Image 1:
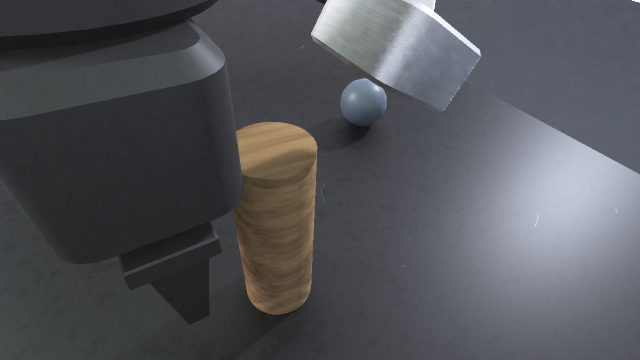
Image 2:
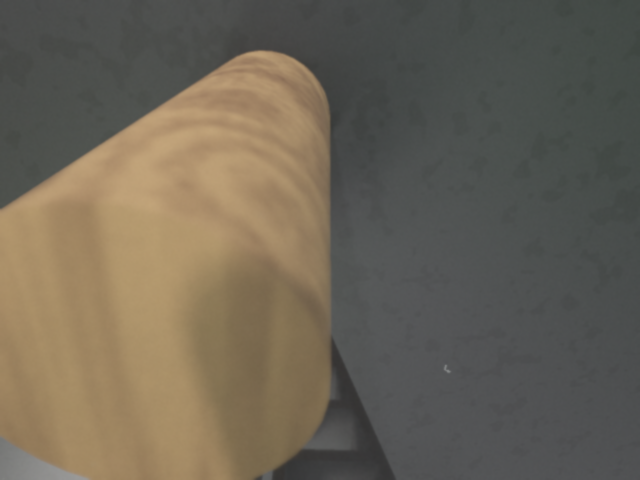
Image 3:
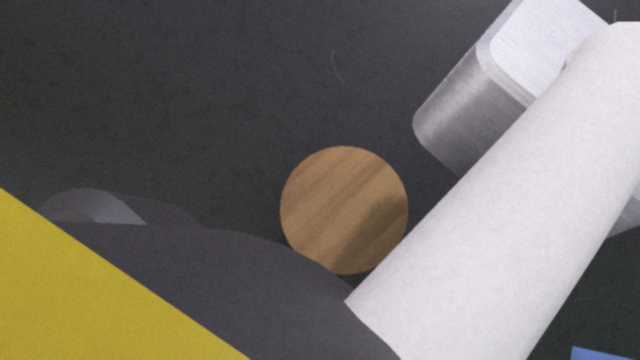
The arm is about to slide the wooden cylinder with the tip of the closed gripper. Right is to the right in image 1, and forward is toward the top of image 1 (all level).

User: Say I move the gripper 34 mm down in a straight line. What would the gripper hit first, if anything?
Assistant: The table
